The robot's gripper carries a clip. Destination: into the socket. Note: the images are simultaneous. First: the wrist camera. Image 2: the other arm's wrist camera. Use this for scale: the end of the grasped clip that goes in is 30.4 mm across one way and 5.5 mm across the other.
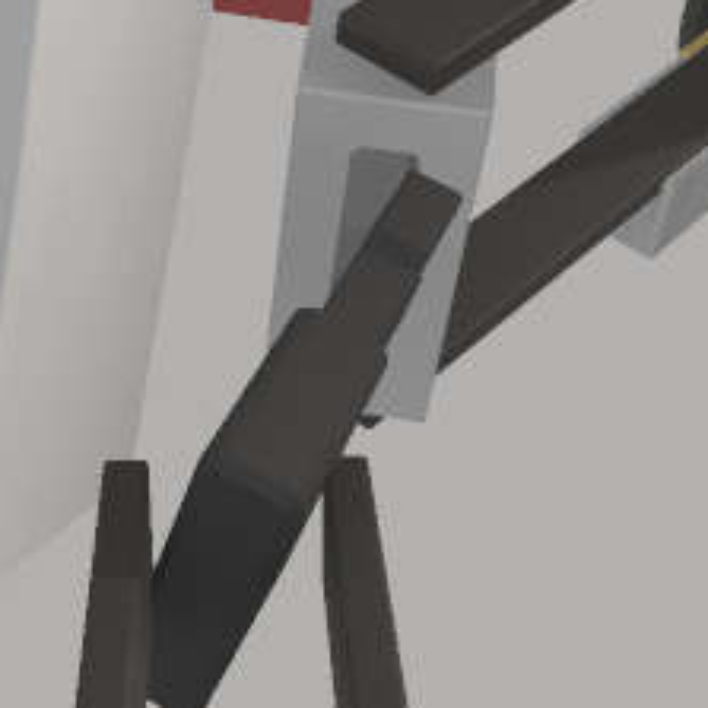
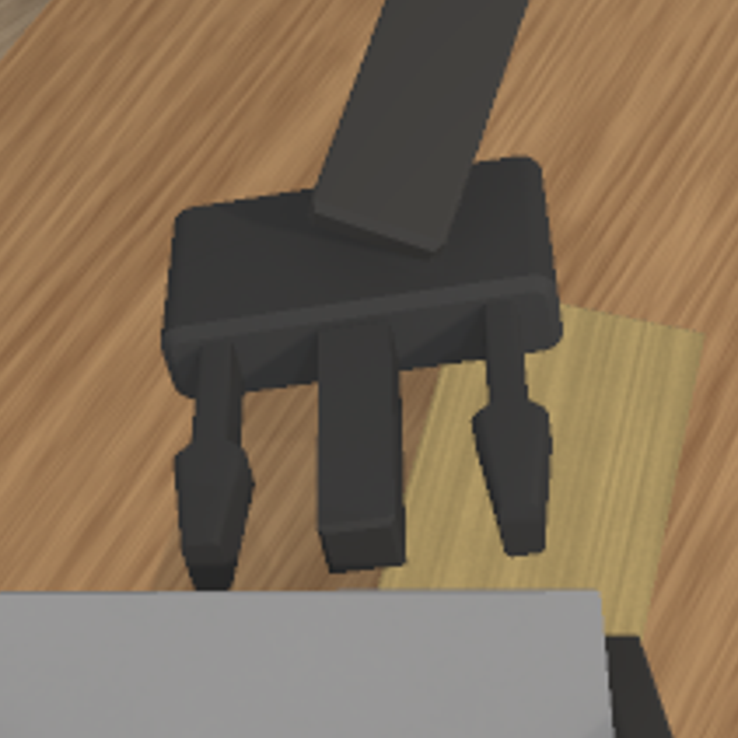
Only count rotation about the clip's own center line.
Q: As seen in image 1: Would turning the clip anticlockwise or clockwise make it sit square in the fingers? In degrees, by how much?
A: anticlockwise, 17 deg
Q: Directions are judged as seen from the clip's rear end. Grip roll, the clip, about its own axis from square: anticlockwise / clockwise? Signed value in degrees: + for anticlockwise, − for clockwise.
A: -17
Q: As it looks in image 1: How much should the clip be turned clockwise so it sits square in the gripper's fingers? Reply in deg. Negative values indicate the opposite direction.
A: -17
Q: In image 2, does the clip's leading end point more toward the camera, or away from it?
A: toward
